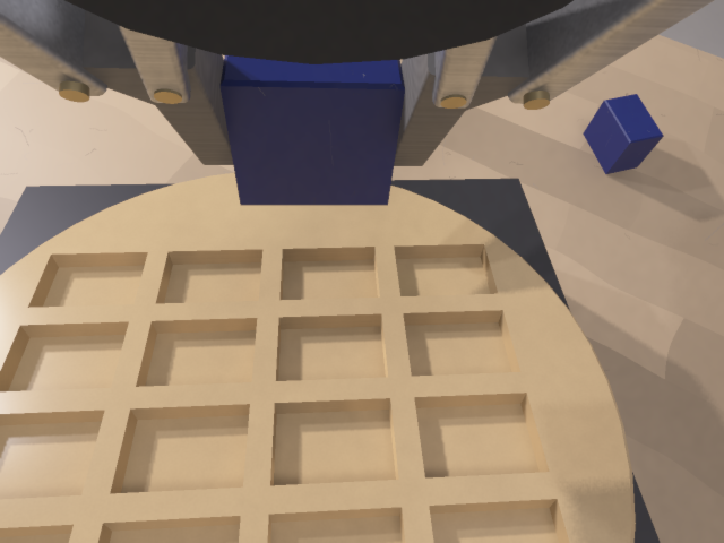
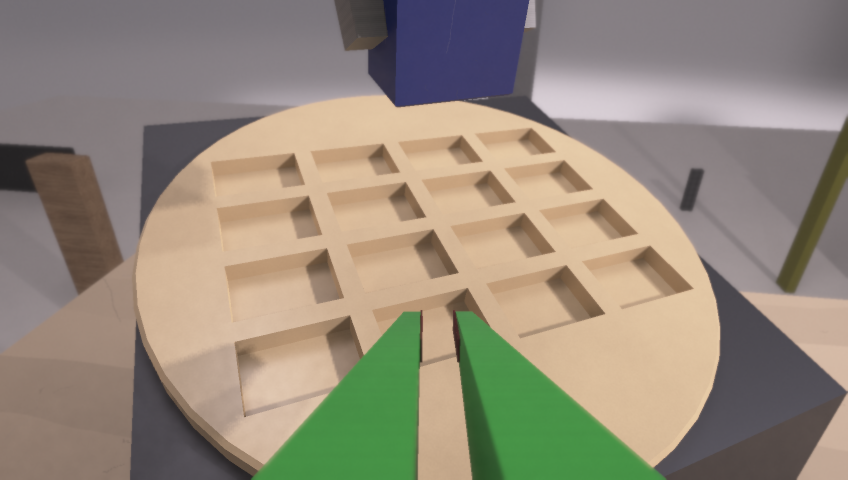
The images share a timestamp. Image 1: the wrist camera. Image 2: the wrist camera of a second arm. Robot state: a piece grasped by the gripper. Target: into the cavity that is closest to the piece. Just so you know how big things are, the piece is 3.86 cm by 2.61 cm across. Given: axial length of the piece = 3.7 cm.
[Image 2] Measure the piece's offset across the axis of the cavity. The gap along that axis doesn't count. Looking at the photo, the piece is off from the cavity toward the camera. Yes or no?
Yes
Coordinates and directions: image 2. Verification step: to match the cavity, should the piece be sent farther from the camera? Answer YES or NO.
YES
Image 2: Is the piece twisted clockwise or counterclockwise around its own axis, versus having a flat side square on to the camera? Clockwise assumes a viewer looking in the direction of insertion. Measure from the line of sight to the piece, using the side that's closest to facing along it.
Counterclockwise
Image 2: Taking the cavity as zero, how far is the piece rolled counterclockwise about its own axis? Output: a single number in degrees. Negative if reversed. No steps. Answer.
0
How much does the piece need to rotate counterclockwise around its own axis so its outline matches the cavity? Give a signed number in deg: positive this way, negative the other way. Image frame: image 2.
0
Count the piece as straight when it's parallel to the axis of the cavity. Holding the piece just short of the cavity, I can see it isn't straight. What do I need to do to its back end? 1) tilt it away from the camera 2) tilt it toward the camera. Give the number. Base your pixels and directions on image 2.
2
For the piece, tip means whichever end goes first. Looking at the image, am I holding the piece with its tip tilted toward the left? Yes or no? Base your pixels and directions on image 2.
No
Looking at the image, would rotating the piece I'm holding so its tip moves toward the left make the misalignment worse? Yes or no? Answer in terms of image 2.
No
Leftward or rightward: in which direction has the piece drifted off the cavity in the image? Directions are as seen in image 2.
Rightward
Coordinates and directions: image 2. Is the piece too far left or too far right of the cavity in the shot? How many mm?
Right, 4.9 mm
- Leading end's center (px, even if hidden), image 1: (314, 172)
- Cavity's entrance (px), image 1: (331, 345)
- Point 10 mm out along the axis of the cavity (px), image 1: (331, 331)
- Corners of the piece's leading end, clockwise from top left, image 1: (250, 142), (377, 144), (384, 205), (244, 204)
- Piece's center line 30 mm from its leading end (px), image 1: (313, 77)
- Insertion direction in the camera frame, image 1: [-0.03, 0.65, 0.76]
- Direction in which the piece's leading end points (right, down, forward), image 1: [-0.06, 0.59, 0.81]
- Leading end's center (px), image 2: (438, 86)
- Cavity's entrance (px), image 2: (402, 258)
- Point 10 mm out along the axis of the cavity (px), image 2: (404, 241)
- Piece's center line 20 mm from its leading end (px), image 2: (444, 19)
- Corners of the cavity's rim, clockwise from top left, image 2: (346, 244), (433, 229), (459, 273), (365, 293)
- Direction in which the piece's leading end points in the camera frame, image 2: [-0.06, 0.78, 0.62]
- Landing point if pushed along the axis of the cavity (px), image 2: (412, 263)
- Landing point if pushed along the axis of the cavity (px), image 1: (322, 337)
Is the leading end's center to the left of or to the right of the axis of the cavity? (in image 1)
Left
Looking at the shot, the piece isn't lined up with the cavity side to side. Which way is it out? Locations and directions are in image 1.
Left
